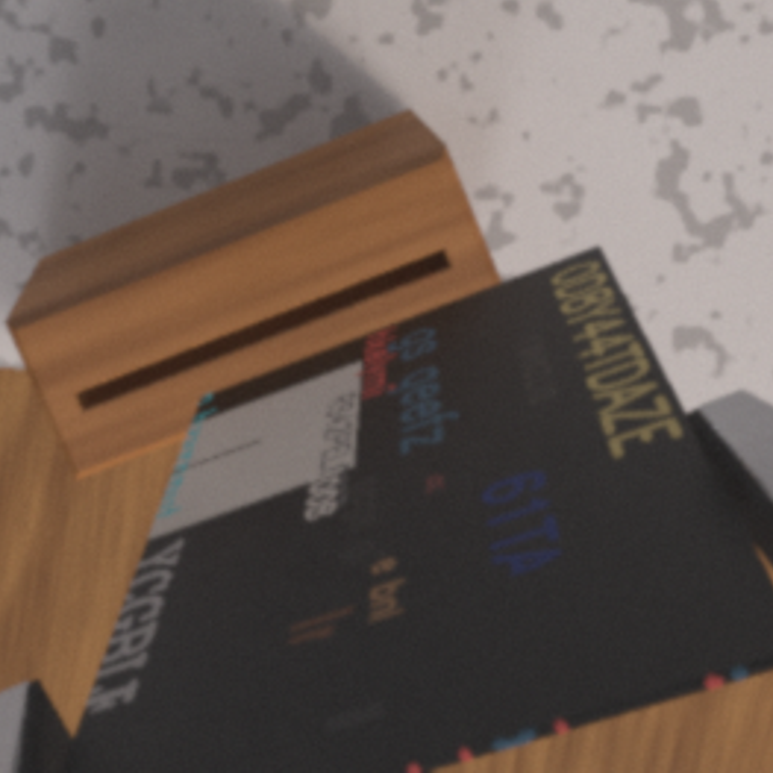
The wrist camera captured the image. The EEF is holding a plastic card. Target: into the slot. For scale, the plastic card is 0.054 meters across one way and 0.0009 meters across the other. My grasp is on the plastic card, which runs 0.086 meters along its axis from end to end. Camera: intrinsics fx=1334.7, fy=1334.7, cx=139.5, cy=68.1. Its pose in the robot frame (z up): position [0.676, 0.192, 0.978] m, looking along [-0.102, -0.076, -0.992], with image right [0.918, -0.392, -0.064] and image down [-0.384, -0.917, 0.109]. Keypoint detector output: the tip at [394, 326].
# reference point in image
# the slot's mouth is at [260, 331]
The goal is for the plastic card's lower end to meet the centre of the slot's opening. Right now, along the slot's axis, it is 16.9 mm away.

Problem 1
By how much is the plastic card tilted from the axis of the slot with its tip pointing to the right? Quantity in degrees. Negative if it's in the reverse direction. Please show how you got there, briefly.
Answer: Tip at [394, 326]
50 mm back along its center line: [391, 513]
If it were straight, that would be at [464, 494]
The difference has a component of 75.1 px to the left
At about 11.25 px/mm, that's 75.1 / 11.25 = 6.7 mm
Its rear end leans asin(6.7 / 50) = 8° that way, so its tip points to the right
Final answer: 8
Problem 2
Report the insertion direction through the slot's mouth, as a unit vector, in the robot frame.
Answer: [0.00, 0.00, -1.00]
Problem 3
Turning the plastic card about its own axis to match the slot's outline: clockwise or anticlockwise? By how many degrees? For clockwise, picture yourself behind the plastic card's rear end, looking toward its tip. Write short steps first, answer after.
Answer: Across its tip, its midline runs from [212, 395] to [589, 251]
Matched to the slot, that would run from [209, 389] to [592, 258]
So it's rolled about 2° anticlockwise
Final answer: 2° clockwise
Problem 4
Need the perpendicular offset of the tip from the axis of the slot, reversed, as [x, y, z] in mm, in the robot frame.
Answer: [-17.5, 0.7, 0.0]
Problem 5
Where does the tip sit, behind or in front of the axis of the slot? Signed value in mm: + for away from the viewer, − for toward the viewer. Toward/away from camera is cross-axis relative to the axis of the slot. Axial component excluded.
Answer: -2.2
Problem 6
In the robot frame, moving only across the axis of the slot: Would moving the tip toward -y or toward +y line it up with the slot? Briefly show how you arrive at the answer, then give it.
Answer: Move to the right ≈ -17.4 mm, along [0.99, -0.16, 0.00]
Move away from the viewer ≈ 2.2 mm, along [-0.16, -0.99, 0.00]
y: -17.4 × -0.16 + 2.2 × -0.99 = 0.6 mm
Final answer: +y
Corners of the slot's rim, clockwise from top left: [74, 393], [443, 248], [451, 266], [82, 411]
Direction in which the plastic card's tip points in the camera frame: [0.19, -0.15, 0.97]
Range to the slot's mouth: 19.2 cm
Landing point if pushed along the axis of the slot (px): [379, 289]
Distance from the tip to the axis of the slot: 17.6 mm
